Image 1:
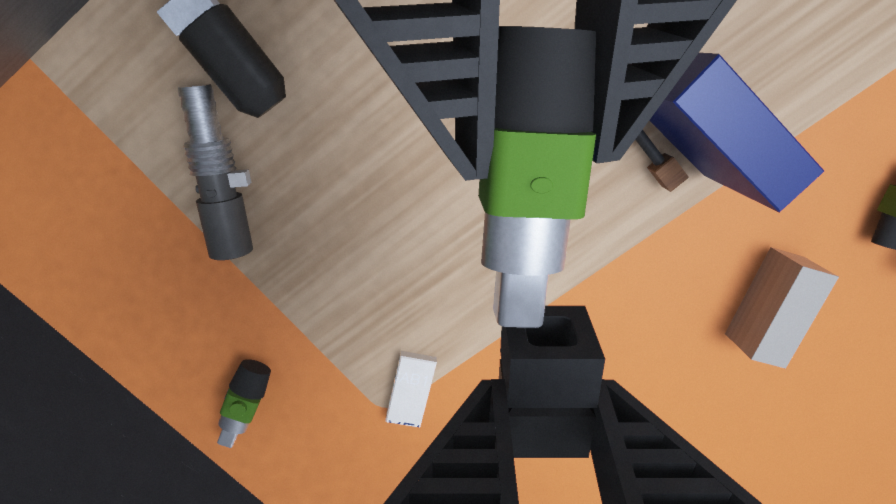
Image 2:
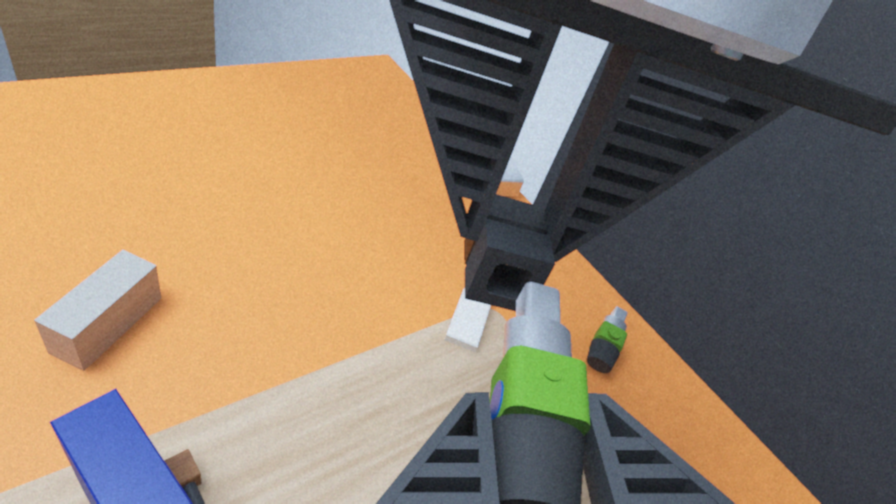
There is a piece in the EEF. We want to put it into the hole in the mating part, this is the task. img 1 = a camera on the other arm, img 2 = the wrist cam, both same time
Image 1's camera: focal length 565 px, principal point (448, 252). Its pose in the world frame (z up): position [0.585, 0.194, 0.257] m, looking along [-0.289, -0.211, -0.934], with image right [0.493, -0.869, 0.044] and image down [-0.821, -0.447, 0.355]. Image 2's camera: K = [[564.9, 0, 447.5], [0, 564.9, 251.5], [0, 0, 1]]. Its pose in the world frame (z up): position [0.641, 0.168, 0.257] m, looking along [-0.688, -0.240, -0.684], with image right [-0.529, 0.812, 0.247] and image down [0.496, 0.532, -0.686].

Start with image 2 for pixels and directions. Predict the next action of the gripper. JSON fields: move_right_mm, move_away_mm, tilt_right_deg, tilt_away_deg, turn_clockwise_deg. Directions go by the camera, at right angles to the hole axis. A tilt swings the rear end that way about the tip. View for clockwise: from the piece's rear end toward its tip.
{"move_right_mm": -5.6, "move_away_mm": -2.0, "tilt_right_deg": 7, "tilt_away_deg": -7, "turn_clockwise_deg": 2}

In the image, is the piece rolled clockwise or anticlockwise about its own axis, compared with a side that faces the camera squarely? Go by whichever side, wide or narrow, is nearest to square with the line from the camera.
clockwise

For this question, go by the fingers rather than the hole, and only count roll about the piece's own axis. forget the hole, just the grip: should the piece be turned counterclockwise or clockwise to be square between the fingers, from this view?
counterclockwise

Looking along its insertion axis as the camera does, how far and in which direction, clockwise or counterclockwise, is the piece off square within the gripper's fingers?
It's 13° clockwise off square in the fingers.

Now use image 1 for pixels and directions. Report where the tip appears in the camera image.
(517, 317)

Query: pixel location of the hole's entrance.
(550, 330)

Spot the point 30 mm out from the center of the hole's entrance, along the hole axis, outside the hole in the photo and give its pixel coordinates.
(568, 160)

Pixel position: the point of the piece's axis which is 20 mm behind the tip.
(529, 199)

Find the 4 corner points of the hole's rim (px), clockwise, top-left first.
(523, 316), (570, 316), (579, 345), (529, 345)

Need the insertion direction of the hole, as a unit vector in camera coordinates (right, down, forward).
[0.00, 0.88, 0.48]

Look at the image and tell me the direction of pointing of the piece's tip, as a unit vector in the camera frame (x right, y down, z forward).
[-0.05, 0.94, 0.33]

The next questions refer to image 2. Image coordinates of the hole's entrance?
(508, 282)

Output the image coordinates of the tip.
(537, 296)

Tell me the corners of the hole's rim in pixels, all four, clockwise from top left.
(497, 262), (534, 272), (519, 300), (484, 291)

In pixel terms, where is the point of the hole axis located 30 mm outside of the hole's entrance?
(520, 395)

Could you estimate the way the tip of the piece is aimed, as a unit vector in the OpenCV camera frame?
[0.12, -0.70, 0.71]

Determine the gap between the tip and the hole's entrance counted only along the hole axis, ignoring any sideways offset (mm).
3

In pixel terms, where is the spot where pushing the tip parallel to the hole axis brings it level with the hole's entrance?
(536, 285)

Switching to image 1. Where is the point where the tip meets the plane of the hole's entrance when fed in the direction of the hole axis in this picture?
(515, 333)
